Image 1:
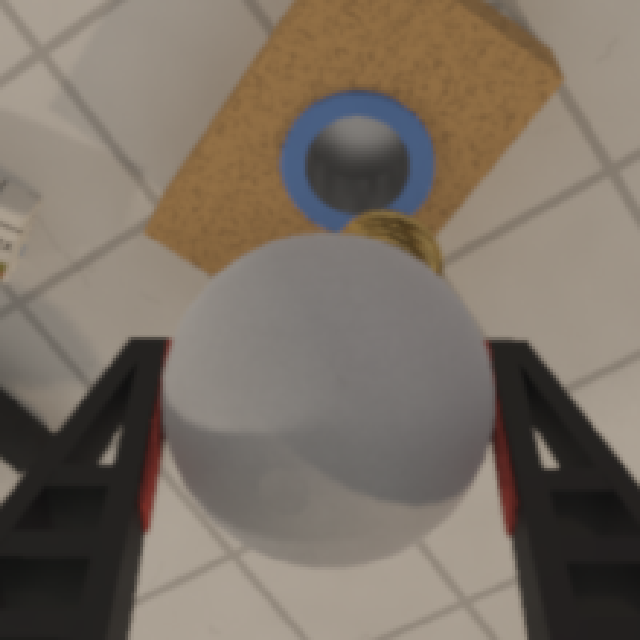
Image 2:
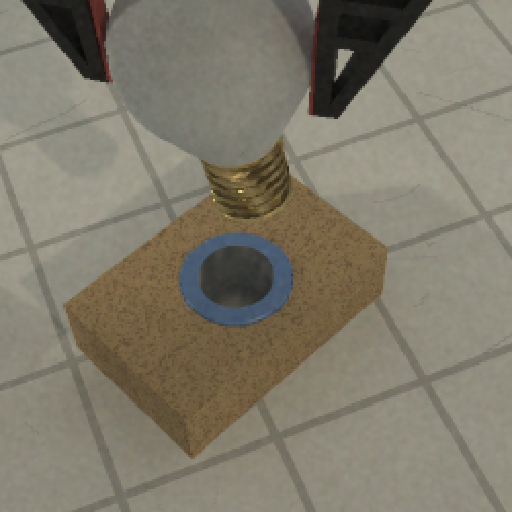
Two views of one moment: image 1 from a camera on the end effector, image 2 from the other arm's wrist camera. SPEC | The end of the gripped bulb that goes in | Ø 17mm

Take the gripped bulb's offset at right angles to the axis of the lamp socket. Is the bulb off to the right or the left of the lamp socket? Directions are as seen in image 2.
It's off to the right.
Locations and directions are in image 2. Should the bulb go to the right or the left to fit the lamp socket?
It should go to the left.
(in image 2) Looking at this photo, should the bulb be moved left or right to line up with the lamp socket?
It should be moved left.
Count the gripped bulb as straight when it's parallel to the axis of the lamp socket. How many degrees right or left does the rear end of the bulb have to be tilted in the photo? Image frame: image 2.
9° right.
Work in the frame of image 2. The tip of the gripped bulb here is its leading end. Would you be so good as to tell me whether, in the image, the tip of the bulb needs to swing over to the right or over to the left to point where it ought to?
It needs to swing 9° over to the left.
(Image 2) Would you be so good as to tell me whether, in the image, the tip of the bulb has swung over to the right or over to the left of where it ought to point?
It has swung 9° over to the right.
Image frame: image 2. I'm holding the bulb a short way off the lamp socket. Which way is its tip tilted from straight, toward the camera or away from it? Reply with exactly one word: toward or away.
toward
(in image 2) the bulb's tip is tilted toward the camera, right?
yes
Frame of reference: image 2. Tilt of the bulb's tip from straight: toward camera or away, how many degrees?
Toward, 4°
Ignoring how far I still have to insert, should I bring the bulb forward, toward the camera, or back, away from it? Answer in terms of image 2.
I should bring it back.
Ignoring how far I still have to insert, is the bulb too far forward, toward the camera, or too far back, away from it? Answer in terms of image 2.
It's too far forward.
